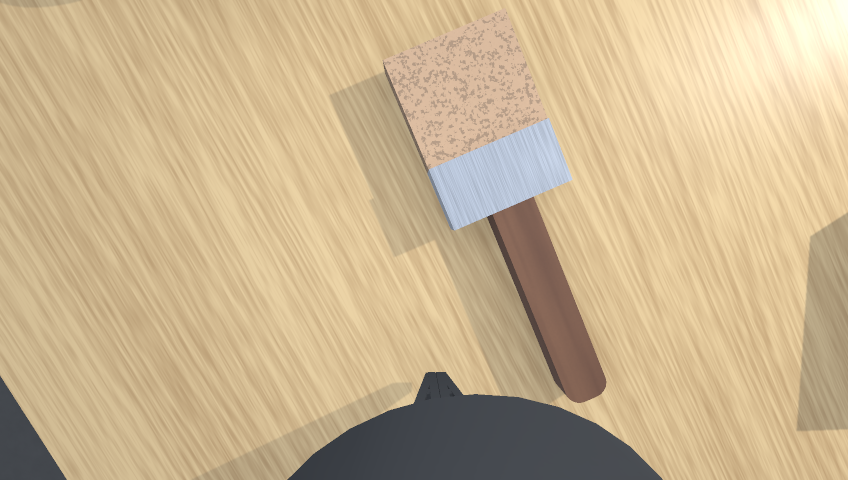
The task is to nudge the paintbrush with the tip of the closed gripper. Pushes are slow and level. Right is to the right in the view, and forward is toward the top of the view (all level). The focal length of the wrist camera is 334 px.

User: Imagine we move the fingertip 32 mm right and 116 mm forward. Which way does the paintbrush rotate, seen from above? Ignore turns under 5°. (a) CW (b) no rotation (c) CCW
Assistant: a

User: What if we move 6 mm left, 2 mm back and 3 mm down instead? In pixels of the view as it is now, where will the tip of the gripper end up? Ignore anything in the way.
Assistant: (422, 378)

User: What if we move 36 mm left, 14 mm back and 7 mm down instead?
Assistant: (353, 401)

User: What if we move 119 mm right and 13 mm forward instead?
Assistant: (708, 344)
